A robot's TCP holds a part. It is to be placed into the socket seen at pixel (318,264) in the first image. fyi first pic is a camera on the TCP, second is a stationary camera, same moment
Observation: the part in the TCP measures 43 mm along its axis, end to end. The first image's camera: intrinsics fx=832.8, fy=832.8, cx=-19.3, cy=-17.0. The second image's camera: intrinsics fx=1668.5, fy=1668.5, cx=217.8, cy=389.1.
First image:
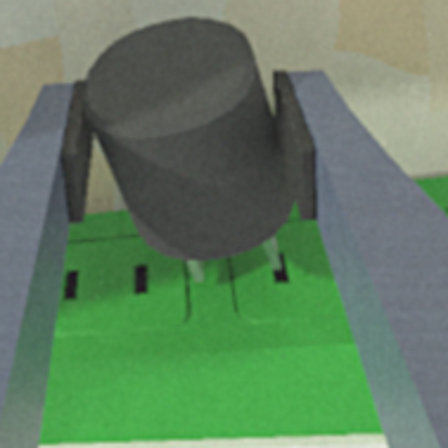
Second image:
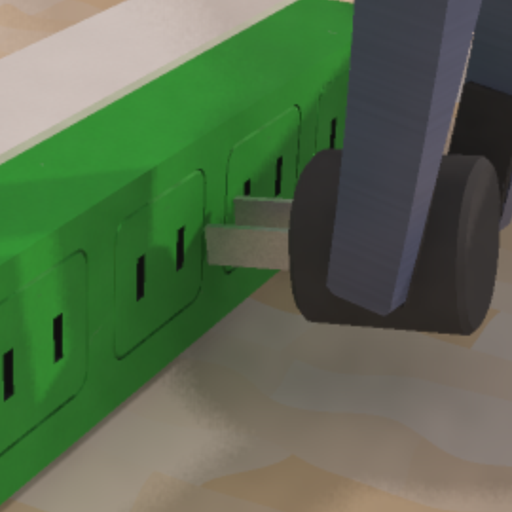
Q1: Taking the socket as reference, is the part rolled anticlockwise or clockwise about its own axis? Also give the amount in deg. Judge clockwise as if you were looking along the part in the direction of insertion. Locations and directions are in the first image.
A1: 0°

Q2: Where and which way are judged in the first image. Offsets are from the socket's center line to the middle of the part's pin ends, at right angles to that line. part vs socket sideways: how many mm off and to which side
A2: 13.1 mm, left

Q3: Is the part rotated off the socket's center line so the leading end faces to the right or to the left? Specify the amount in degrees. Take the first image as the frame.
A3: right, 6°

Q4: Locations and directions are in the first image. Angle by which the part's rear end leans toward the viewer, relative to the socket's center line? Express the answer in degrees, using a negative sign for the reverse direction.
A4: 7

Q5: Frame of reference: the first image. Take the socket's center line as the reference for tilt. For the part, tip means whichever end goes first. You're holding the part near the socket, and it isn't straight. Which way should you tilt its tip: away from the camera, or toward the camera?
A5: toward
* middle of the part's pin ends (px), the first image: [236, 261]
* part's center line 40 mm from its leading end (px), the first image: [168, 82]
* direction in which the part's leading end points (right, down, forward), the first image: [0.38, 0.81, 0.44]
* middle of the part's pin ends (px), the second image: [220, 229]
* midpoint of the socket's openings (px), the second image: [160, 262]
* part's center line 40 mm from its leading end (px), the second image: [465, 245]
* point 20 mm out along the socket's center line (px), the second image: [276, 292]
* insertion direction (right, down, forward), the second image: [-0.89, -0.25, 0.38]
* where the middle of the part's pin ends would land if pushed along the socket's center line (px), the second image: [200, 224]
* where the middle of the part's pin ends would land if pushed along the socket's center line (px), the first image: [239, 278]

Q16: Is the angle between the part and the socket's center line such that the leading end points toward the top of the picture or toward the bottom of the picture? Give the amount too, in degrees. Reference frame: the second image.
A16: down, 9°

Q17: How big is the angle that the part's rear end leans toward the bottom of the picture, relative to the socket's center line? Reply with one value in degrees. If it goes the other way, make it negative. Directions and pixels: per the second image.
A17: -9
